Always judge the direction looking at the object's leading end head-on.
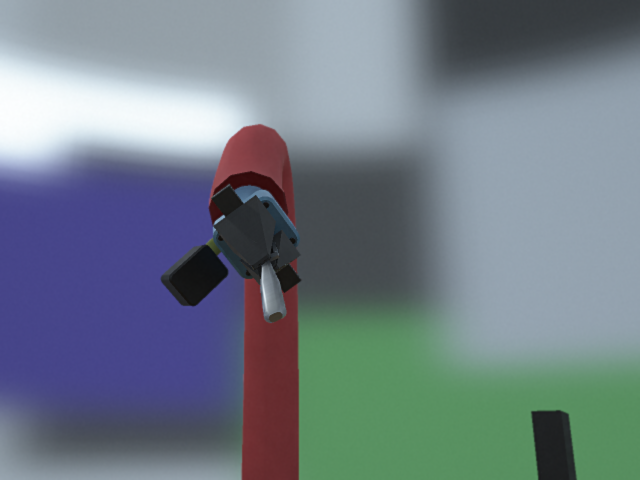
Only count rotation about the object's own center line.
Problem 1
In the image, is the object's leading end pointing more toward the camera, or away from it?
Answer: Toward

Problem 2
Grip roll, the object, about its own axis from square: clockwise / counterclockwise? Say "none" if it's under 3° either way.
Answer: Clockwise
